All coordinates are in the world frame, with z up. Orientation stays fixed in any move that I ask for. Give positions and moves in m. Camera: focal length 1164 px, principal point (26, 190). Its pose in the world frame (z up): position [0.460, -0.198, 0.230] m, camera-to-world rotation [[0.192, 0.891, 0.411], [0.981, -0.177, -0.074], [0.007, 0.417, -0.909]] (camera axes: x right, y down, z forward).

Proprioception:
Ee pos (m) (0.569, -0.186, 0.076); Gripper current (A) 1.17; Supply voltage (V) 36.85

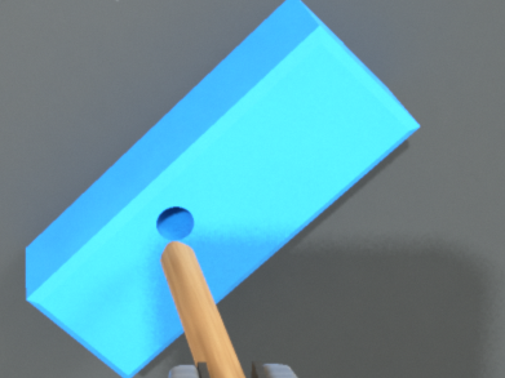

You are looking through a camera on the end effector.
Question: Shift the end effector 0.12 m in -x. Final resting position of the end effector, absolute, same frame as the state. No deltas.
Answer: (0.449, -0.186, 0.076)
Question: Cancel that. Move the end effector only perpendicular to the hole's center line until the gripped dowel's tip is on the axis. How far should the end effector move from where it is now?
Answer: (-0.002, 0.001, 0.000)
